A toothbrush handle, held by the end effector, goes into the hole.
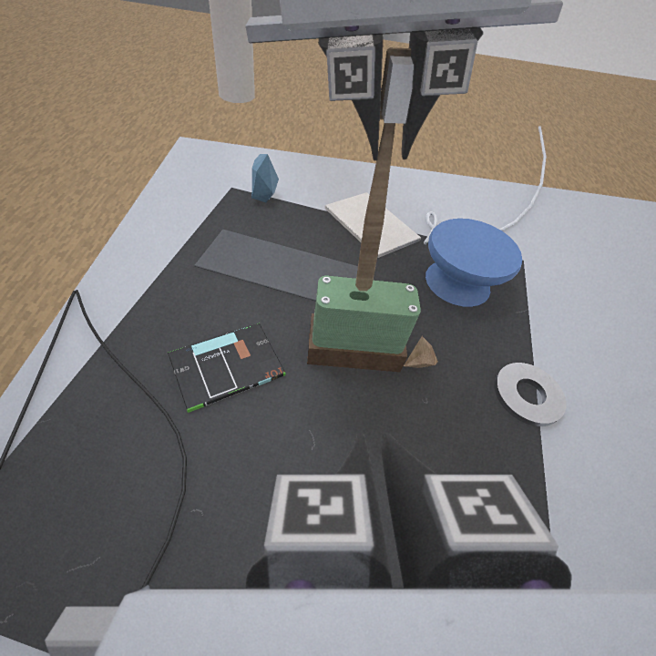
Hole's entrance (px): (359, 295)
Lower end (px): (363, 289)
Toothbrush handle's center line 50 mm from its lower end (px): (373, 225)
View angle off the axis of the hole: 45°
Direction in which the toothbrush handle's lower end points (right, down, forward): [-0.04, 0.63, 0.77]

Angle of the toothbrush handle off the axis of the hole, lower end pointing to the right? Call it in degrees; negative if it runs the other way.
3

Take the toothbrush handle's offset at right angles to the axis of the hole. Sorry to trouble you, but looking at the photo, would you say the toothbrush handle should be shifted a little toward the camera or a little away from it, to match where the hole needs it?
toward

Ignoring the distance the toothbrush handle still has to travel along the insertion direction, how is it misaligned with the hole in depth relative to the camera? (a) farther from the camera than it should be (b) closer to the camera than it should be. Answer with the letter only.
a

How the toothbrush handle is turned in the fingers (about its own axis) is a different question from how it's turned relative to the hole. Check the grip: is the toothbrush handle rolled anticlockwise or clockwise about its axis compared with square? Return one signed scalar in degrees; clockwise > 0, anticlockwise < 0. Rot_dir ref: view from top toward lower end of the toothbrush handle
-3
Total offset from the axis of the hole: 2 mm
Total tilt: 4°
